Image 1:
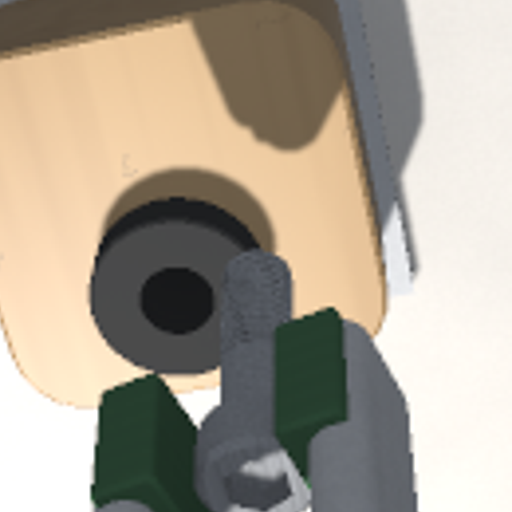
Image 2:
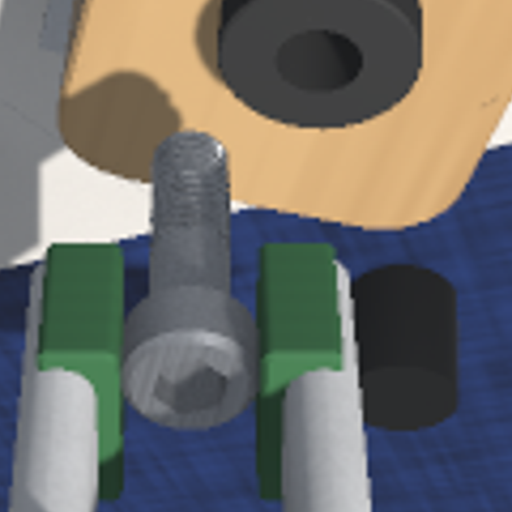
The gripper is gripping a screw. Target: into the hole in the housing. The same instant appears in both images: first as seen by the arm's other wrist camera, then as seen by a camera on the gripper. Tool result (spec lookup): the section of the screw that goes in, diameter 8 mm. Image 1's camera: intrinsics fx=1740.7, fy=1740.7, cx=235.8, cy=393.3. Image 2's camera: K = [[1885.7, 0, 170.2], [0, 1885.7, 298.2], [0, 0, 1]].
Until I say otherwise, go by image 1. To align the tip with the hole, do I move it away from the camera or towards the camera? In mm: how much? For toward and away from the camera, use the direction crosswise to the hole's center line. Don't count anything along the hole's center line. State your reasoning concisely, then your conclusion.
Image 1: tip at (257, 276), hole at (177, 301)
Image 2: tip at (190, 159), hole at (319, 61)
Let g be the gap along the axis, d the offset away from image 1's camera, and s the offset to the right in image 1
s ≈ 9.0 mm
In image 1 it looks -3.8 mm out along the axis: 0.47 g + 0.88 d - 0.04 s = -3.8
In image 2 it looks 10.3 mm out along the axis: 0.71 g - 0.6 d - 0.38 s = 10.3
Solving: g = 11.0 mm, d = -9.8 mm
Answer: 9.8 mm away
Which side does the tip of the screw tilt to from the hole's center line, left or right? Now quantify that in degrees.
2 degrees left
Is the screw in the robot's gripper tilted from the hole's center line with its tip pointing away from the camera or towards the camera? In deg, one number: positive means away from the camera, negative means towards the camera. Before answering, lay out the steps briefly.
If it were straight, the screw would be seen about 27° from end-on
It's seen about 38° from end-on
Its rear end leans 38 - 27 = 11° away from the camera, so its tip points towards the camera
Answer: -11
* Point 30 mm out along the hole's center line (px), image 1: (160, 433)
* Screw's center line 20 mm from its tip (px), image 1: (257, 396)
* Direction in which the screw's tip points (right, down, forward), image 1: [0.01, -0.67, 0.75]
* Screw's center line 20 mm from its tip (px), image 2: (190, 288)
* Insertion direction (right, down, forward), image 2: [0.07, -0.79, 0.61]
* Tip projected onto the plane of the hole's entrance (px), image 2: (197, 81)
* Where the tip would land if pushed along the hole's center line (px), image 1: (259, 234)
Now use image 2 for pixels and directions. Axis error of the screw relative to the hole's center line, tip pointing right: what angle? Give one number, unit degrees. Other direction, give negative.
-4
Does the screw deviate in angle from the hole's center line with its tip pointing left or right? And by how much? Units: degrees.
4 degrees left
